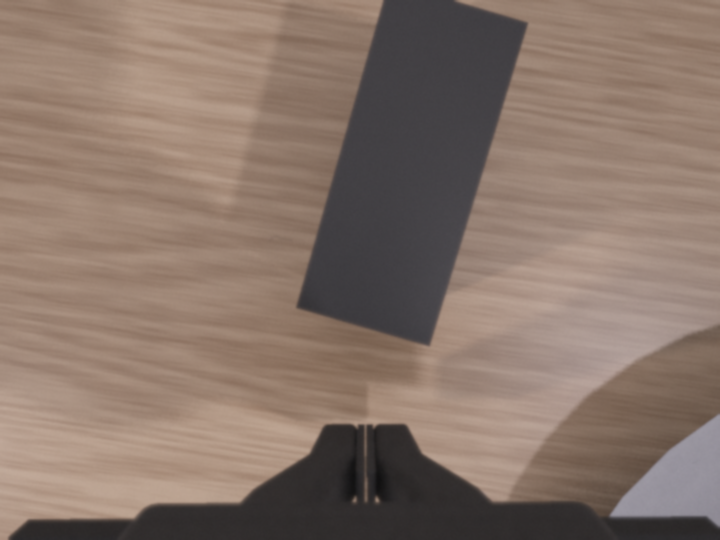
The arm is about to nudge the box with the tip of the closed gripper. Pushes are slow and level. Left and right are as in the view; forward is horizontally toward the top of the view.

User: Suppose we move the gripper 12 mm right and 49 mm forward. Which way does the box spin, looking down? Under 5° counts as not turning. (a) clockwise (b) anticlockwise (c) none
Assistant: b

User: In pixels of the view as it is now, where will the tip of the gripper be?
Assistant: (417, 242)

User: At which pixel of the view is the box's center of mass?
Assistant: (401, 178)
